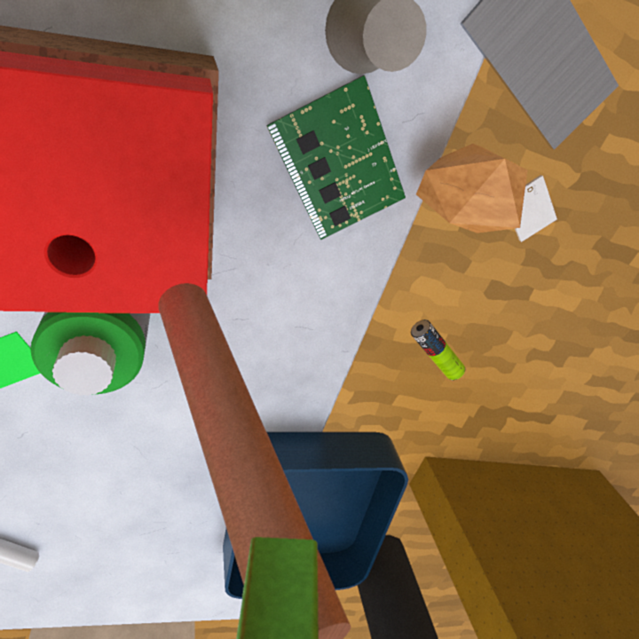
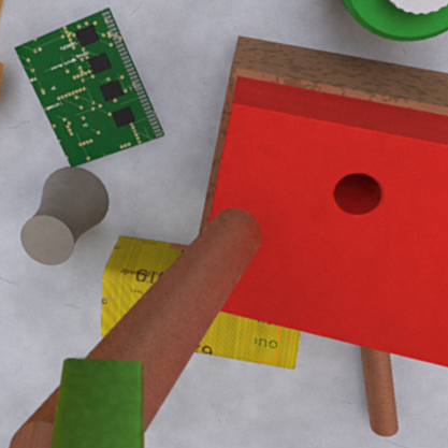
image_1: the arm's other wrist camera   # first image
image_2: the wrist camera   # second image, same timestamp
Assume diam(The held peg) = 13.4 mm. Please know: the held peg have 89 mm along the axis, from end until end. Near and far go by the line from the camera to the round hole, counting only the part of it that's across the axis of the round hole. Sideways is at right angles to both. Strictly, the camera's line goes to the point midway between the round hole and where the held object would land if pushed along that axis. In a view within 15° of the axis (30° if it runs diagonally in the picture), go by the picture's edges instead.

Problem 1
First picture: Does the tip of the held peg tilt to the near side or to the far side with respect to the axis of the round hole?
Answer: Near side
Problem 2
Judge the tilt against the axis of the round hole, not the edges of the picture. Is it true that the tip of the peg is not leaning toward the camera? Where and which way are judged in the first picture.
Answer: No
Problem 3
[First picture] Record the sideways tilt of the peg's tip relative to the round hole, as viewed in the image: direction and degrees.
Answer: Left, 15°
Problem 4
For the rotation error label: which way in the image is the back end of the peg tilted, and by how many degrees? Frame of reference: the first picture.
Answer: Right, 15°
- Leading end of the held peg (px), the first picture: [183, 303]
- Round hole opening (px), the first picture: [71, 256]
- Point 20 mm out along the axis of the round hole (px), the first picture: [56, 286]
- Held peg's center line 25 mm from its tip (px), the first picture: [206, 364]
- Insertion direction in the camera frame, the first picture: [-0.21, -0.53, 0.82]
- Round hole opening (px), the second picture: [357, 195]
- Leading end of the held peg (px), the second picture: [236, 232]
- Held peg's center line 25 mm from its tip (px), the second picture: [207, 270]
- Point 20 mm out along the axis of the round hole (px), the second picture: [368, 228]
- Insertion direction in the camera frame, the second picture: [0.19, -0.28, 0.94]
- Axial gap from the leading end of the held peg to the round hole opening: 33.1 mm
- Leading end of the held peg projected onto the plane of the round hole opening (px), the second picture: [241, 179]
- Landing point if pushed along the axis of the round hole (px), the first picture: [185, 253]
